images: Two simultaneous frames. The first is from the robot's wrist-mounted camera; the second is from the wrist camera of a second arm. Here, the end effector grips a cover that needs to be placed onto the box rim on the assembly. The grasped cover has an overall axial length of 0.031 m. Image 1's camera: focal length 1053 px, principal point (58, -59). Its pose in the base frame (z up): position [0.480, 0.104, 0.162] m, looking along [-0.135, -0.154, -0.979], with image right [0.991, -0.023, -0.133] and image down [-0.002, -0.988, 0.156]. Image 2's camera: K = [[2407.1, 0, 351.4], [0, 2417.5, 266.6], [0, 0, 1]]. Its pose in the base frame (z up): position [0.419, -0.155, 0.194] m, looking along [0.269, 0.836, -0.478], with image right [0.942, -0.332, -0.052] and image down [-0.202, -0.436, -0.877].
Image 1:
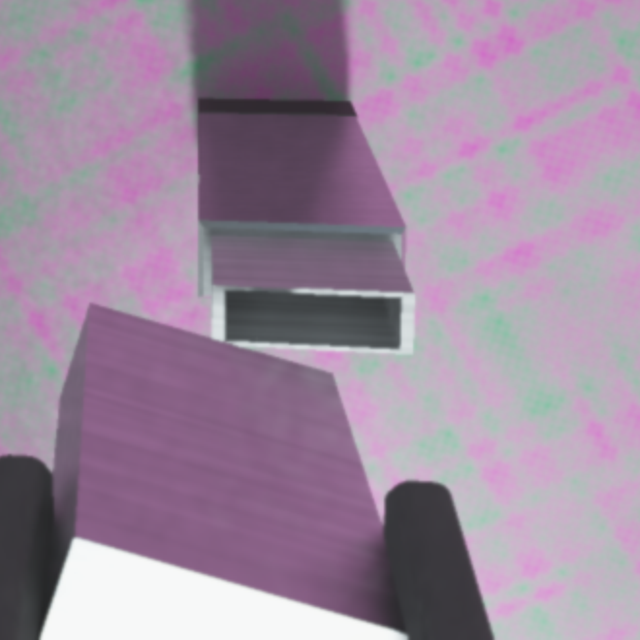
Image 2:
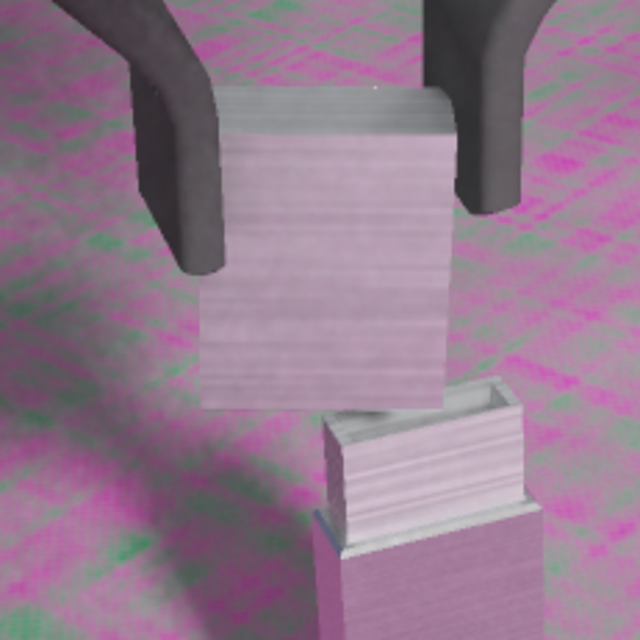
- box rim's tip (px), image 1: (311, 319)
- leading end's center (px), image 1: (194, 383)
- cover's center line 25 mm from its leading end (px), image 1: (216, 587)
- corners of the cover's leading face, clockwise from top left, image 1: (89, 300), (332, 371), (297, 464), (60, 394)
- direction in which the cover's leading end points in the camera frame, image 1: [0.06, -0.19, 0.98]
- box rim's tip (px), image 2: (422, 410)
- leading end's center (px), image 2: (320, 383)
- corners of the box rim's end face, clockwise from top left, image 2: (321, 416), (498, 374), (522, 404), (342, 447)
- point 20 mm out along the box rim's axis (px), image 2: (414, 242)
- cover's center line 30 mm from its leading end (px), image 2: (326, 115)
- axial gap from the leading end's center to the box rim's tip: 7.9 mm
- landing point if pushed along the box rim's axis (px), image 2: (324, 449)
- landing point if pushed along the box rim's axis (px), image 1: (195, 340)
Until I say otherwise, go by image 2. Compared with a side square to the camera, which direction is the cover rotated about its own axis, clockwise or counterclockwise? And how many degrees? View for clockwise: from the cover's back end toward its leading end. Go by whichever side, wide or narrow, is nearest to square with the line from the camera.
counterclockwise, 2 degrees
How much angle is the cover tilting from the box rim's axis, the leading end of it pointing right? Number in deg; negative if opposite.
-4
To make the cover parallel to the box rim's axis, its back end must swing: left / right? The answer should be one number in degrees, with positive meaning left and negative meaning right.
4
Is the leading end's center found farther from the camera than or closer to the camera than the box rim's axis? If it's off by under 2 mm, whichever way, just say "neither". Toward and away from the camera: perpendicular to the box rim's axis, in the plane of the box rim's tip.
closer
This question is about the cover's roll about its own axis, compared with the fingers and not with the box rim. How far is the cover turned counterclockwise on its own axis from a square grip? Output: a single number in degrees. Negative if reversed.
-17
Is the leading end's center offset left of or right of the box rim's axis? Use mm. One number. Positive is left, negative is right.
10.4
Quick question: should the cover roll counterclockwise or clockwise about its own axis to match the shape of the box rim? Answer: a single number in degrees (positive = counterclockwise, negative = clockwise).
17
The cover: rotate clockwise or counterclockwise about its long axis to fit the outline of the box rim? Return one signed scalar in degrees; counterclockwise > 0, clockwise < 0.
17
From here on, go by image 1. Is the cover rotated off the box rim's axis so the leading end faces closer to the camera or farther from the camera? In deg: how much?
closer, 2 degrees
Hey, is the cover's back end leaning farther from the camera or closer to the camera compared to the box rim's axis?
farther
